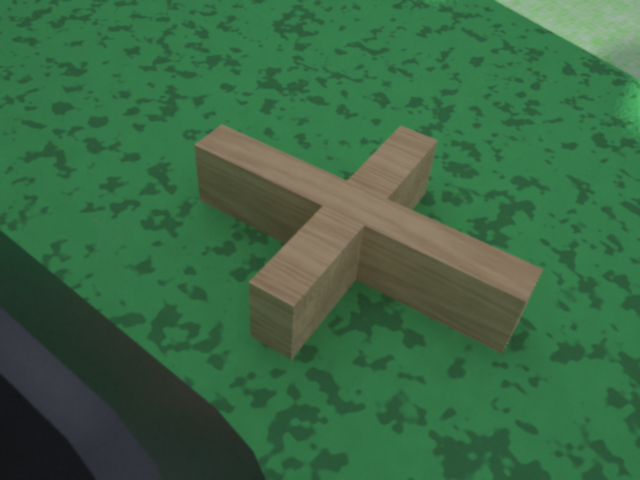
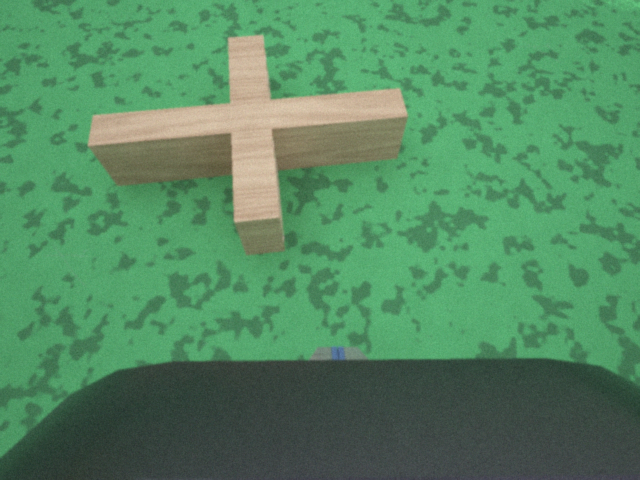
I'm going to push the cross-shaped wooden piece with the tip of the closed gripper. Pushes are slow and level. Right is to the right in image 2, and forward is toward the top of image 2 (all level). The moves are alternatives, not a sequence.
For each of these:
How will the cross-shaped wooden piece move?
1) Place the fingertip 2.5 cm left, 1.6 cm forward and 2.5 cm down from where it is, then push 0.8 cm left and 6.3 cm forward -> It slides along with almost no turn.
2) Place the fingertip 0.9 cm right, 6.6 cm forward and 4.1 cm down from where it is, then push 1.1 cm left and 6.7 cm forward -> It slides, and turns counterclockwise by about 25° (seen from above).
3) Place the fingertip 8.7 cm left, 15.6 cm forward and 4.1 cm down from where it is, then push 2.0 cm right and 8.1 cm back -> It slides, and turns counterclockwise by about 50° (seen from above).
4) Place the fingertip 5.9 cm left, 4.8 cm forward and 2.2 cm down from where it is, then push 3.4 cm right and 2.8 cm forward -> It slides, and turns counterclockwise by about 20° (seen from above).
